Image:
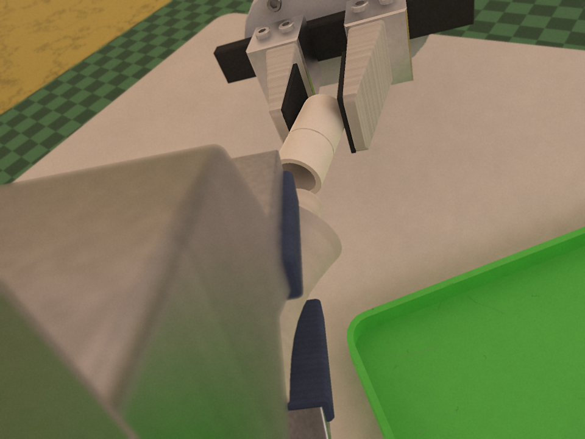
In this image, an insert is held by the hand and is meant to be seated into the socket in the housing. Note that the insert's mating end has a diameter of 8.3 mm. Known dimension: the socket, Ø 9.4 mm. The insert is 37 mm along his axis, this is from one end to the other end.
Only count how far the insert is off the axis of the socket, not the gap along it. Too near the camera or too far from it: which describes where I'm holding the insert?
Too near the camera.
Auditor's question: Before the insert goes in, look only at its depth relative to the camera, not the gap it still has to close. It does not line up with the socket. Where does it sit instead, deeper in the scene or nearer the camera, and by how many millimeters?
Nearer the camera, 2.9 mm
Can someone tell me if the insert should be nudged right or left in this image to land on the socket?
It should be nudged left.
